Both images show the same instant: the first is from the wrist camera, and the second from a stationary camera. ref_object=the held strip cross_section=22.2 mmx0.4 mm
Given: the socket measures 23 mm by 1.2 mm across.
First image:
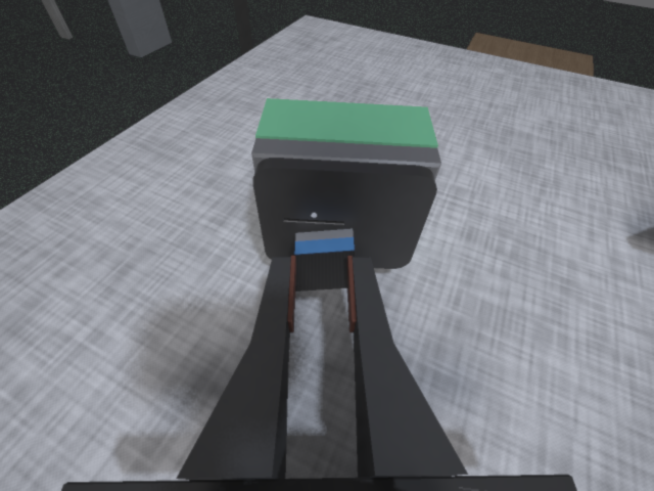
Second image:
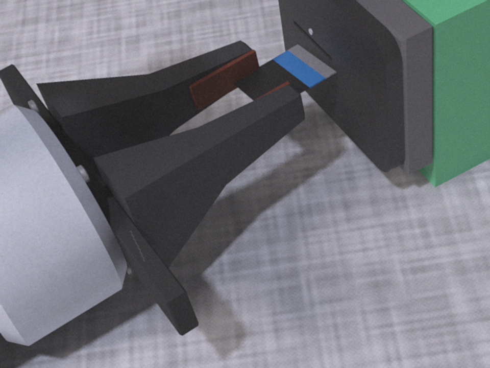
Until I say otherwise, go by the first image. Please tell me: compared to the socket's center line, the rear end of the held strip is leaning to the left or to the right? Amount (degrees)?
3° right
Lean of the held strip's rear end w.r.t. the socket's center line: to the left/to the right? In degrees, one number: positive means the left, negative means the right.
-3
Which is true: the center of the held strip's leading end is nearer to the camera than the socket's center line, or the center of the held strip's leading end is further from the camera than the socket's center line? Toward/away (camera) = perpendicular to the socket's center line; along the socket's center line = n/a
further
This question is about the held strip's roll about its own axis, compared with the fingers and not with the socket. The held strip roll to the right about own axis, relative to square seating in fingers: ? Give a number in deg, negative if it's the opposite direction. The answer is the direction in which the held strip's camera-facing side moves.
-8
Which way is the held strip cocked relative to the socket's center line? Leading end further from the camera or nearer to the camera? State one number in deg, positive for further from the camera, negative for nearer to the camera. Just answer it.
-3
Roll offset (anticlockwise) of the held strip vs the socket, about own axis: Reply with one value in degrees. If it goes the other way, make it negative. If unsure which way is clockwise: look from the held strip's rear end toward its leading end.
8
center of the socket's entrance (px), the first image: (313, 221)
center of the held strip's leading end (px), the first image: (324, 231)
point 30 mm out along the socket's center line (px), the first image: (307, 288)
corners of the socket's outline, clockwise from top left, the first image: (283, 218), (344, 222), (343, 224), (284, 221)
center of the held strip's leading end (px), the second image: (316, 58)
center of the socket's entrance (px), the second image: (312, 40)
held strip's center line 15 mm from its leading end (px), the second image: (277, 80)
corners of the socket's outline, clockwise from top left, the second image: (293, 20), (331, 58), (331, 61), (294, 23)
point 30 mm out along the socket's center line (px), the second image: (229, 79)
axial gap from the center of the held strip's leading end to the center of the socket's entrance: 1.3 mm
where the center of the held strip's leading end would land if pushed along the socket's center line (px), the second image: (320, 56)
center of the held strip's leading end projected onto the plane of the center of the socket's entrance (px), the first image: (324, 228)
